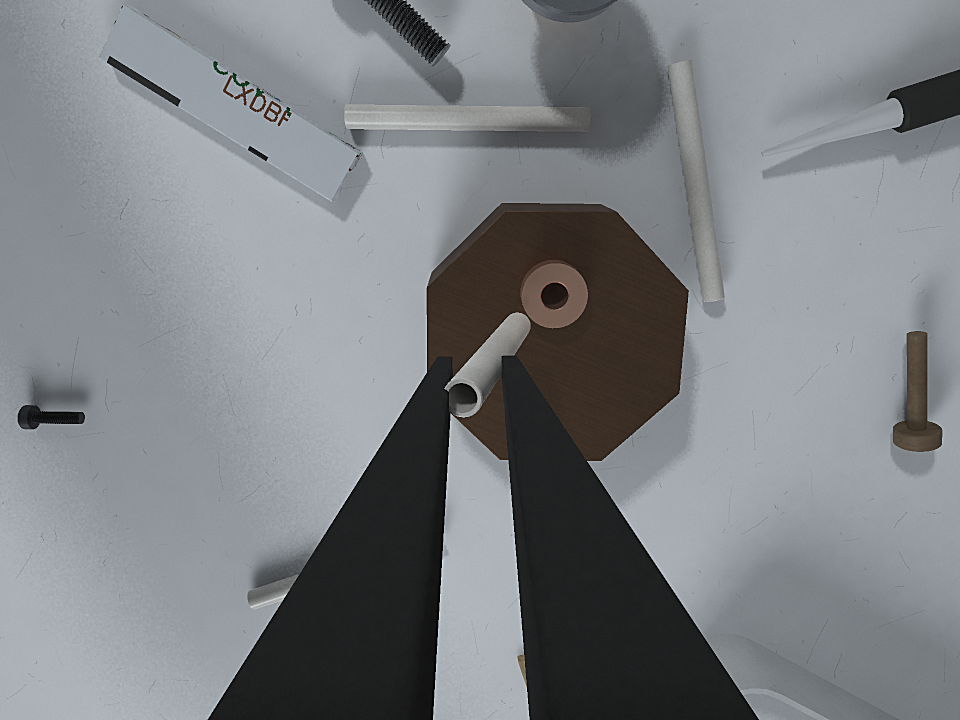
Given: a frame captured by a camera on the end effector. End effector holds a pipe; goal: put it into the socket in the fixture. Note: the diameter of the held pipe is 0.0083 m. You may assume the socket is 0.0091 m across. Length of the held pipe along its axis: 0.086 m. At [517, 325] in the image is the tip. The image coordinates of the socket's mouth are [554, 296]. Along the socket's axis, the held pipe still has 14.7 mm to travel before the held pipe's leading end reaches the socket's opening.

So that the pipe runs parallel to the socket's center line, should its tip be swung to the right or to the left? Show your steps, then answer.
Tip at [517, 325]
50 mm back along its center line: [491, 359]
If it were straight, that would be at [528, 373]
The difference has a component of 37.3 px to the left
At about 4.0 px/mm, that's 37.3 / 4.0 = 9.3 mm
Its tail end leans asin(9.3 / 50) = 11° that way, so its tip points to the right
Answer: Left
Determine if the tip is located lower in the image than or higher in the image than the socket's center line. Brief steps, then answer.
Tip at [517, 325], socket at [554, 296]
Gap along the axis ≈ 14.7 mm
Pushed straight in, it lands at [515, 315]
Its miss has a component of 19.0 px toward the bottom of the picture
Scale that way ≈ 2.95 px/mm
Offset = 19.0 / 2.95 = 6.4 mm
Answer: Lower
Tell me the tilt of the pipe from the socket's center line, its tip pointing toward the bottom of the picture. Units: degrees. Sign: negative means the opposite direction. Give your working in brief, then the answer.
Tip at [517, 325]
50 mm back along its center line: [491, 359]
If it were straight, that would be at [528, 373]
The difference has a component of 12.1 px toward the top of the picture
At about 3.83 px/mm, that's 12.1 / 3.83 = 3.2 mm
Its tail end leans asin(3.2 / 50) = 4° that way, so its tip points toward the bottom of the picture
Answer: 4
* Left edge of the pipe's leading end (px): [504, 325]
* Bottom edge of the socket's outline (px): [554, 309]
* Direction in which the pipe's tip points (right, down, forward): [0.18, -0.22, 0.96]
